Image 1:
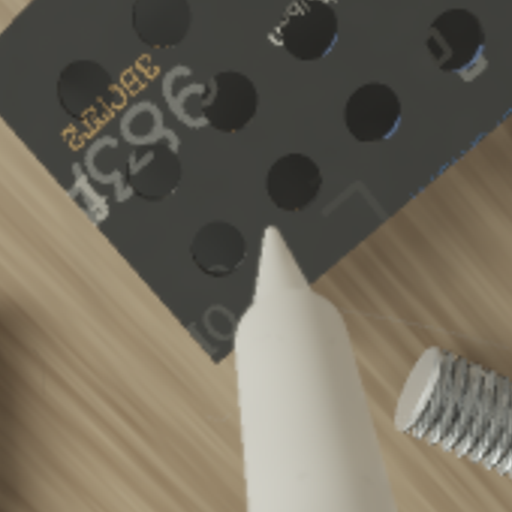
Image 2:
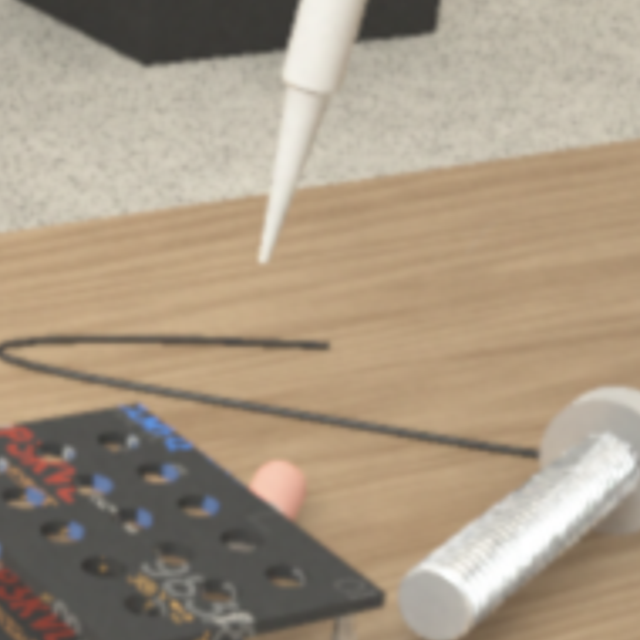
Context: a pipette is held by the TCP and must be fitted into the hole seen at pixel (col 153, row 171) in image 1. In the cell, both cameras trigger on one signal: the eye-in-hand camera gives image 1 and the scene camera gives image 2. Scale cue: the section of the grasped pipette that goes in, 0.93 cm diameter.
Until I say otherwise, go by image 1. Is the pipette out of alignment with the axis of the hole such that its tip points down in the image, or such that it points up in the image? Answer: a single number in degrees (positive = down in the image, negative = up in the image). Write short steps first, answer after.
Tip at [271, 234]
50 mm back along its center line: [298, 380]
If it were straight, that would be at [287, 321]
The difference has a component of 61.0 px down in the image
At about 9.73 px/mm, that's 61.0 / 9.73 = 6.3 mm
Its back end leans asin(6.3 / 50) = 7° that way, so its tip points up in the image
=> -7
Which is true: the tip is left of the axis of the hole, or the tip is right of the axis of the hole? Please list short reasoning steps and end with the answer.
Tip at [271, 234], hole at [153, 171]
Gap along the axis ≈ 68.8 mm
Pushed straight in, it lands at [259, 168]
Its miss has a component of 105.9 px right
Scale that way ≈ 5.51 px/mm
Offset = 105.9 / 5.51 = 19.2 mm
=> Right
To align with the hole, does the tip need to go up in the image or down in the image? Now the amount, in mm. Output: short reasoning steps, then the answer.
Tip at [271, 234], hole at [153, 171]
Gap along the axis ≈ 68.8 mm
Pushed straight in, it lands at [259, 168]
Its miss has a component of 4.0 px up in the image
Scale that way ≈ 5.79 px/mm
Offset = 4.0 / 5.79 = 0.7 mm
=> Down, 0.7 mm
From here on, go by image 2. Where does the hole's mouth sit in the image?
[218, 590]
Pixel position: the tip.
[263, 261]
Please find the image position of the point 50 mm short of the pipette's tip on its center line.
[324, 33]
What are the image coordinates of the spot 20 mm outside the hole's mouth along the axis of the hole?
[228, 507]
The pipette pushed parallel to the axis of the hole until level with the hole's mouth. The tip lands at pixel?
[226, 550]
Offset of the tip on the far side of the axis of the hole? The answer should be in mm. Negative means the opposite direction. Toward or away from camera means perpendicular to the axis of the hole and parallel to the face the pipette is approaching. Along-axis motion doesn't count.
+19.2
